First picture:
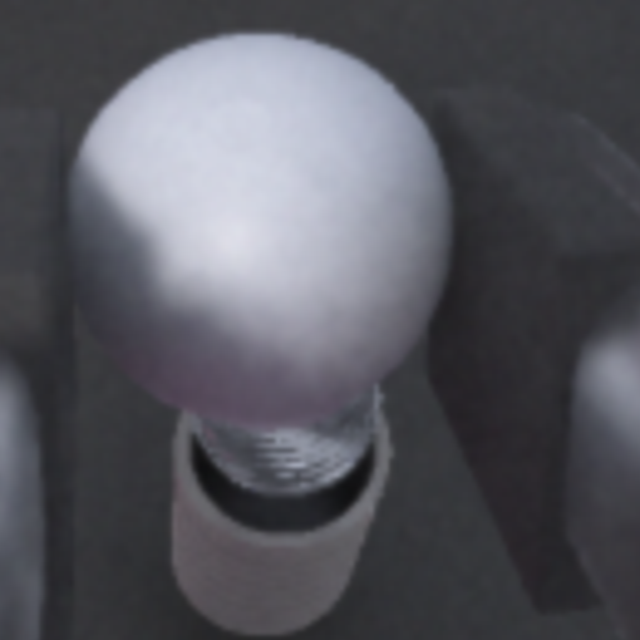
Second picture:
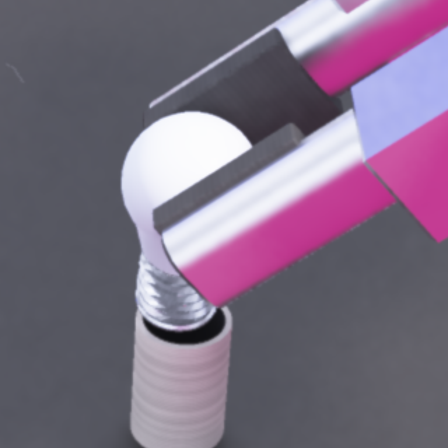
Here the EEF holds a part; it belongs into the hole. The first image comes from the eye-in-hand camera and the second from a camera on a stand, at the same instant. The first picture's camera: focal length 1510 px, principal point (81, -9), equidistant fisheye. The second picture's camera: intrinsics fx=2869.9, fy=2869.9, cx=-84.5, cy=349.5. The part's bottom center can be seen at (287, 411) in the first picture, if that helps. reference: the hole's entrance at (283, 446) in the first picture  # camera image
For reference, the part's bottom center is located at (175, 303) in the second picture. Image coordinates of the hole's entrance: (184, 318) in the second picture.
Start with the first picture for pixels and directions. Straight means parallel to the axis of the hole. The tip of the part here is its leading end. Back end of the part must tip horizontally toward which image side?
Right
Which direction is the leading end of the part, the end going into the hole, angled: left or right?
right
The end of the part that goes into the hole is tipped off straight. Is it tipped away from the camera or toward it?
away
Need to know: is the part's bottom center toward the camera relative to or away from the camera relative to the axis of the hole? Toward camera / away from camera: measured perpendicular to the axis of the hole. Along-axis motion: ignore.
away
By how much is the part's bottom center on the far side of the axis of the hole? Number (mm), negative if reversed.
1.9
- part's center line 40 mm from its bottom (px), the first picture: (251, 193)
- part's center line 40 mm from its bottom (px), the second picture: (193, 163)
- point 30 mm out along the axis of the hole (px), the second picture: (191, 202)
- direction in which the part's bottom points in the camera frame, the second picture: [-0.02, 0.68, 0.73]
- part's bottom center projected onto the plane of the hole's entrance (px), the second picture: (174, 318)
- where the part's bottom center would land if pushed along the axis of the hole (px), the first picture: (284, 427)
